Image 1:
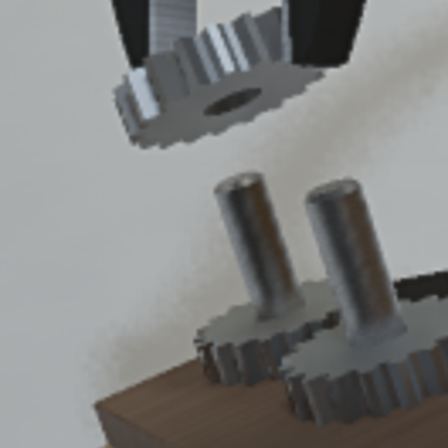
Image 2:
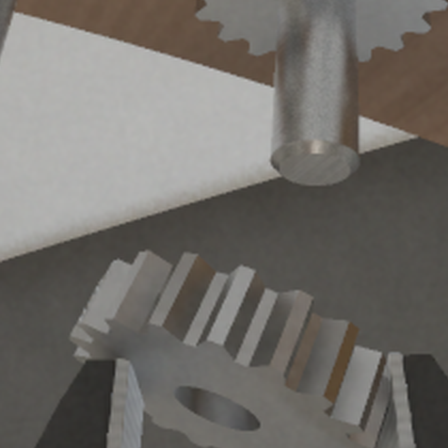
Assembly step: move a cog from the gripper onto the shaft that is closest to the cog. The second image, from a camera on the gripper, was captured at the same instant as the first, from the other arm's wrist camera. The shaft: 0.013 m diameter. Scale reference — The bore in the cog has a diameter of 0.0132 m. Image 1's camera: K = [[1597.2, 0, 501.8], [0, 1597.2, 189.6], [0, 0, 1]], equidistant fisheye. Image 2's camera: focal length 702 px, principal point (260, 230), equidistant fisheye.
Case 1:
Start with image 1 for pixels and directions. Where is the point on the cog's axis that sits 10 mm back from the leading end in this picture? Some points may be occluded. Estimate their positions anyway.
(214, 59)

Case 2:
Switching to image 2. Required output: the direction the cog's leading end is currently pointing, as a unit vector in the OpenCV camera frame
[0.35, -0.77, 0.53]

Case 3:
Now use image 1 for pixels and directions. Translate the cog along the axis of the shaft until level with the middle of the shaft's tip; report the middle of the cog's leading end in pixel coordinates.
(267, 209)

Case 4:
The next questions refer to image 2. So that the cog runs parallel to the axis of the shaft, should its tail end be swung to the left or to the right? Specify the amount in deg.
Right, 17°

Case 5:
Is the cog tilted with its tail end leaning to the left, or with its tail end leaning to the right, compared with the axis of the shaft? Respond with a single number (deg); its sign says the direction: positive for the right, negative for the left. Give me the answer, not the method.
-17

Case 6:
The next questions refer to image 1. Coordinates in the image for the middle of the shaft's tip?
(330, 186)

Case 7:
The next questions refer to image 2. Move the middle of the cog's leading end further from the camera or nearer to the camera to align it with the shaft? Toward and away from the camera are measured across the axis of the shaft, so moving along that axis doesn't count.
Nearer

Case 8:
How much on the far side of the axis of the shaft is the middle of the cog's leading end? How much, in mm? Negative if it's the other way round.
10.9

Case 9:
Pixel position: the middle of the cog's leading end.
(242, 347)

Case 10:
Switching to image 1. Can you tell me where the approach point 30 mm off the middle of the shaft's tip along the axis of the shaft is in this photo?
(287, 52)

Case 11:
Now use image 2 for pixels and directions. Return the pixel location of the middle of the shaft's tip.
(314, 170)

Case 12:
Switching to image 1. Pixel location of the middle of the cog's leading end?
(232, 102)

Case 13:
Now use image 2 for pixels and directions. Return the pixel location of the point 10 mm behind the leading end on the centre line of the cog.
(217, 407)

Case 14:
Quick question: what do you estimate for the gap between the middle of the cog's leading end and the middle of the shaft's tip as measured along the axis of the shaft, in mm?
23.8 mm

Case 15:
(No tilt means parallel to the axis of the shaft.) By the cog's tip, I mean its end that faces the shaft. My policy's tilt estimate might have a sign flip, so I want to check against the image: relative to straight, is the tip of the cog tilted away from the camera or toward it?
The tip is tilted away from the camera.

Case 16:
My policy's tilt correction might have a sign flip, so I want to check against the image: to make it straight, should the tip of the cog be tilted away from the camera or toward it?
The tip should be tilted toward the camera.

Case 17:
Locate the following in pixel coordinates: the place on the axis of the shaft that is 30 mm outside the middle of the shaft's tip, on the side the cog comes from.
(309, 379)

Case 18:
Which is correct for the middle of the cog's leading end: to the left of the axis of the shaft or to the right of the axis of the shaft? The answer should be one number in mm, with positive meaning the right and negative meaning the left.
-9.3

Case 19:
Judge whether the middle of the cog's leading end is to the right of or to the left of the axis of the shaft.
Left

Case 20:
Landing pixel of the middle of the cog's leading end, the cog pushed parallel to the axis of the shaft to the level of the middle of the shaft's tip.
(251, 198)
